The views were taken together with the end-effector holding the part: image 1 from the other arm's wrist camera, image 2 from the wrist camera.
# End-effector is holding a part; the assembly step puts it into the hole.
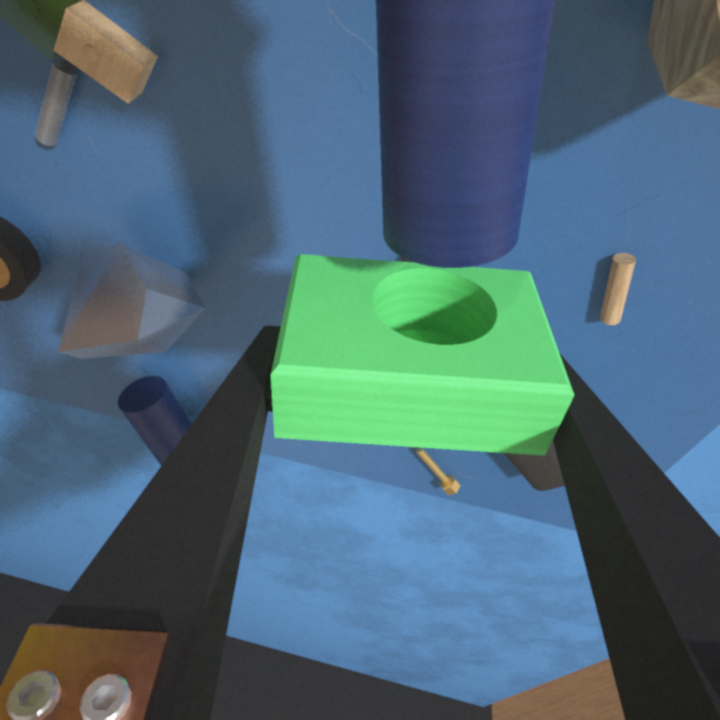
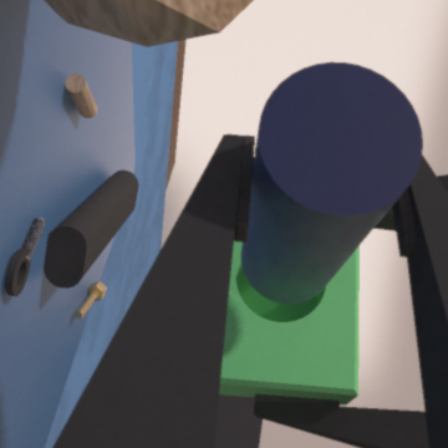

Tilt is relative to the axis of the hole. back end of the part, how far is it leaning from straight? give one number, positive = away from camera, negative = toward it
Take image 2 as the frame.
-7.2°
